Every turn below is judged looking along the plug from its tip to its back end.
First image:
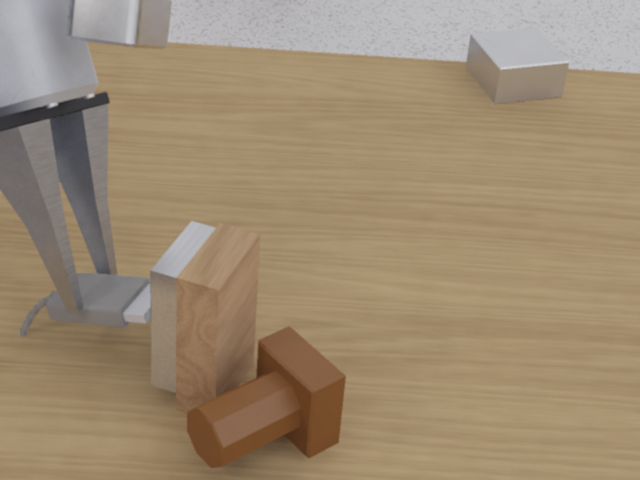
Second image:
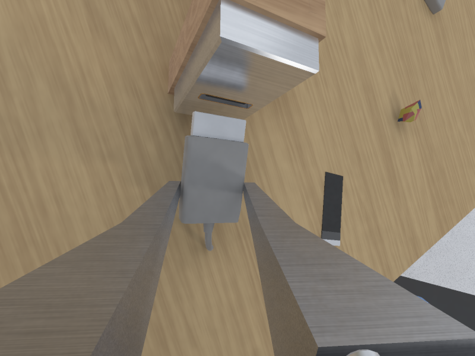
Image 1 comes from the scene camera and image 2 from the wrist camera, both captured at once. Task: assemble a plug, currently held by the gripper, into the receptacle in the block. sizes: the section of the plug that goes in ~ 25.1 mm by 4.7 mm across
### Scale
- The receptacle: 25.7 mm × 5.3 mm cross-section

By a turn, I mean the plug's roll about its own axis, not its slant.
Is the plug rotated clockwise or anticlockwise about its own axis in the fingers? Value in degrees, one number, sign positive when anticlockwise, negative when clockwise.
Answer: 17.8
